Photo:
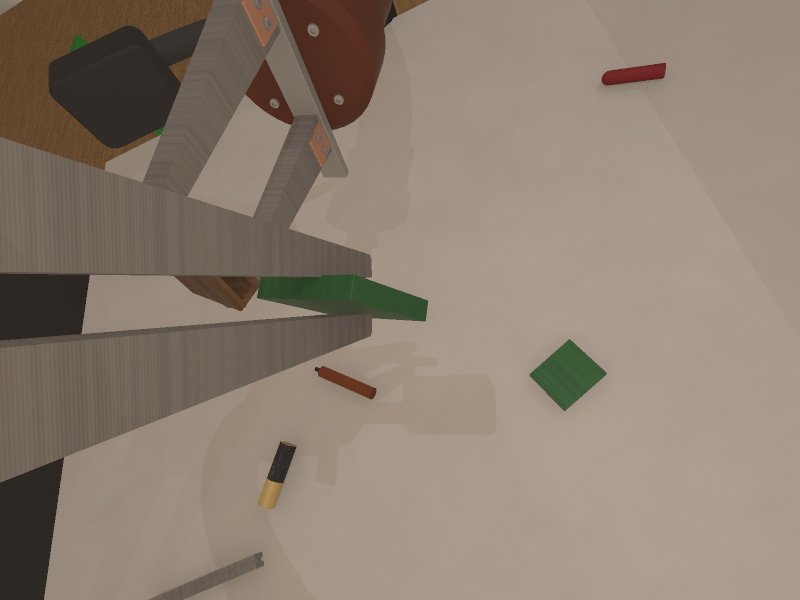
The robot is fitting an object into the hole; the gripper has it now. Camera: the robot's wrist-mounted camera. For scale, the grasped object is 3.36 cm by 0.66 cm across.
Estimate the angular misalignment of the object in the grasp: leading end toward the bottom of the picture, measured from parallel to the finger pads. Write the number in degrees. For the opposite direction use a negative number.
0
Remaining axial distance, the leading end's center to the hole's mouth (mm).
33 mm
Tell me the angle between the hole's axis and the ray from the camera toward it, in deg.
45 deg
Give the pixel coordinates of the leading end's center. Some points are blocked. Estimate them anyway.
(301, 298)
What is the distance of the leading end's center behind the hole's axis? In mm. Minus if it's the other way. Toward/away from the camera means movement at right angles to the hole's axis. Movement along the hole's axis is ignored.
+3
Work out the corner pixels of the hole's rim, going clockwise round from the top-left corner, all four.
(202, 228), (252, 286), (242, 300), (188, 244)
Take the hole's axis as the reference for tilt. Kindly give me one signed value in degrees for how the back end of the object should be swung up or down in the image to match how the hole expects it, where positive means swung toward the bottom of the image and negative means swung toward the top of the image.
+11°
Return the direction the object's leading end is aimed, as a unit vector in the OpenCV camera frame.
[-0.79, -0.02, 0.61]
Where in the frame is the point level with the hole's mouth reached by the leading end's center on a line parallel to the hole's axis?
(229, 273)
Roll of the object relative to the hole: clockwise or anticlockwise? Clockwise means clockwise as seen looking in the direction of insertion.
Anticlockwise
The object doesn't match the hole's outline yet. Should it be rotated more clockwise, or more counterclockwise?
It should be rotated more clockwise.
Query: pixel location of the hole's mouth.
(224, 267)
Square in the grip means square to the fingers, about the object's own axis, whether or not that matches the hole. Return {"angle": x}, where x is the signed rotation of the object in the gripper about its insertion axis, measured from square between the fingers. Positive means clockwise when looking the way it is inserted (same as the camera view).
{"angle": 13}
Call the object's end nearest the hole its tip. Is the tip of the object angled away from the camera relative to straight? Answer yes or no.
yes
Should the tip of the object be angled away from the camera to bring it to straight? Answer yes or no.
no
